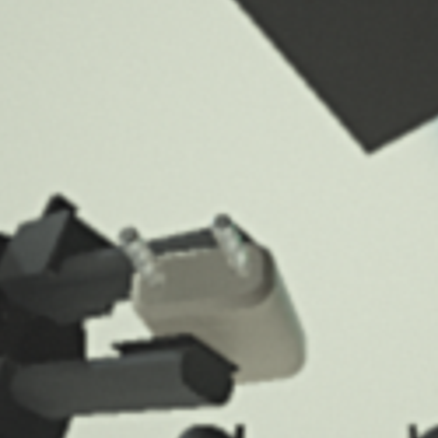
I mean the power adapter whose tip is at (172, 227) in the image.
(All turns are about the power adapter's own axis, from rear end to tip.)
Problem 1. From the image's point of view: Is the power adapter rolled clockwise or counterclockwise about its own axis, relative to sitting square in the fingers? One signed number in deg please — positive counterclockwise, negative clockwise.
14
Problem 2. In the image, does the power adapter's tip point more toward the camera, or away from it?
toward
